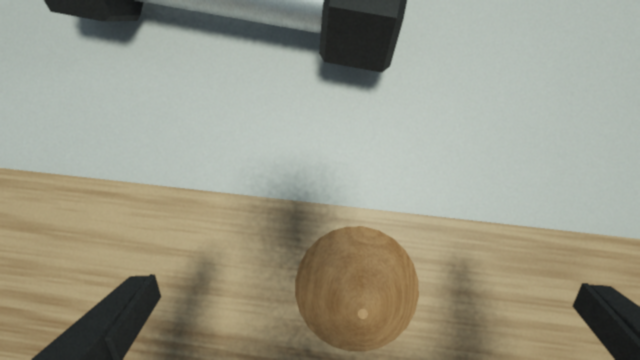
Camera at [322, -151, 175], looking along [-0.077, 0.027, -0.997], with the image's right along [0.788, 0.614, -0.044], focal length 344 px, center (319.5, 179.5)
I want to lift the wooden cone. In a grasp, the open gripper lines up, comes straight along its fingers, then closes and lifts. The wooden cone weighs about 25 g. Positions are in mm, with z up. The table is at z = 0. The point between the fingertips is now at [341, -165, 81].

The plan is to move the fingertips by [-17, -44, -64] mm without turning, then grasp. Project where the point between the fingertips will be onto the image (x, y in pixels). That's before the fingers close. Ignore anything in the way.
[262, 307]

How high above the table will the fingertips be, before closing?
17 mm

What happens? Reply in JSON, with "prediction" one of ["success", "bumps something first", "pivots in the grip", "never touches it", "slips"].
{"prediction": "bumps something first"}

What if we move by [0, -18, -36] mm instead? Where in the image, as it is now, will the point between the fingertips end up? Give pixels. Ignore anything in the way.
[323, 305]

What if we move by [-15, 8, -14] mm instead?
[336, 226]

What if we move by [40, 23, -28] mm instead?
[490, 290]

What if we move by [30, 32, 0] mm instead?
[529, 263]
